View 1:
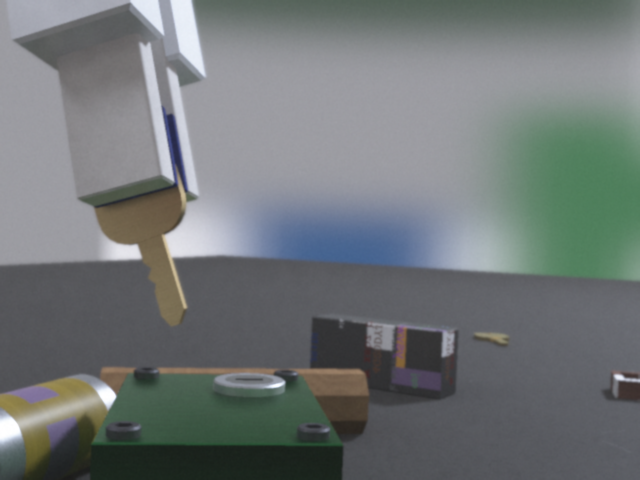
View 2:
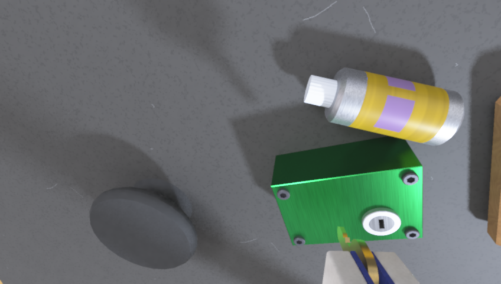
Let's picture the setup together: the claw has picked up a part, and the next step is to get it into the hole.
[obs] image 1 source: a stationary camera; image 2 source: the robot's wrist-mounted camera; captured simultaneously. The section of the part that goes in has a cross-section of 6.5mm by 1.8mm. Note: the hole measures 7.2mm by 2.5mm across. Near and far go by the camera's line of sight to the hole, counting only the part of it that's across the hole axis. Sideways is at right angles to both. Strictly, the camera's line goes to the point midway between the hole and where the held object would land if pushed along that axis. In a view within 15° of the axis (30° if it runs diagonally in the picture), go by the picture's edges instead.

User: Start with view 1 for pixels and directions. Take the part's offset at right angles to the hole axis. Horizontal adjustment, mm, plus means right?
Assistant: 18.2 mm
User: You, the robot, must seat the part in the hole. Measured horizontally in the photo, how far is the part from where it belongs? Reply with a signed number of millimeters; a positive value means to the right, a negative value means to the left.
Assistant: -18.2 mm
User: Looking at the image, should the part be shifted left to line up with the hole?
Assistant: No
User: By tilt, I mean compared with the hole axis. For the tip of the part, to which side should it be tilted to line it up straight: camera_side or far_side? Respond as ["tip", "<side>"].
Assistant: ["tip", "far_side"]
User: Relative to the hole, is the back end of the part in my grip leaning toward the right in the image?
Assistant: No
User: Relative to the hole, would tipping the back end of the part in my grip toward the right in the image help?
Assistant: Yes
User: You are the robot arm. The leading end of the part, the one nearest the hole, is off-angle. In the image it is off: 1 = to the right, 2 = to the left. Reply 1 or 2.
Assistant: 1
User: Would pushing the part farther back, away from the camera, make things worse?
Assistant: No
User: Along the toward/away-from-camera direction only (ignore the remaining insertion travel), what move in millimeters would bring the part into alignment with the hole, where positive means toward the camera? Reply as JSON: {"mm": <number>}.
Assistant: {"mm": -20.7}
